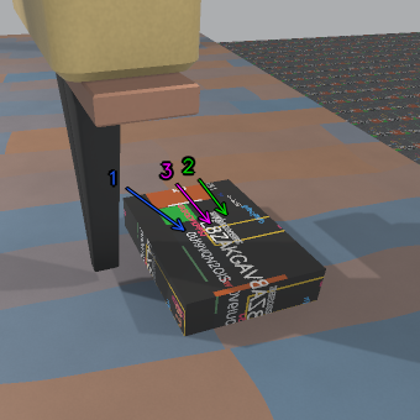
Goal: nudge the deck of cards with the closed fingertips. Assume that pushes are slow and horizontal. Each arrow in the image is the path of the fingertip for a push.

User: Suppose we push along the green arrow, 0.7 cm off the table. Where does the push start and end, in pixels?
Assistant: From [199, 180] to [225, 214]

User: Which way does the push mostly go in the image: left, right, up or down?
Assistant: down

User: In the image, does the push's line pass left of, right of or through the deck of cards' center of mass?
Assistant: Right of it

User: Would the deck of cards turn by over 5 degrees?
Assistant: Yes
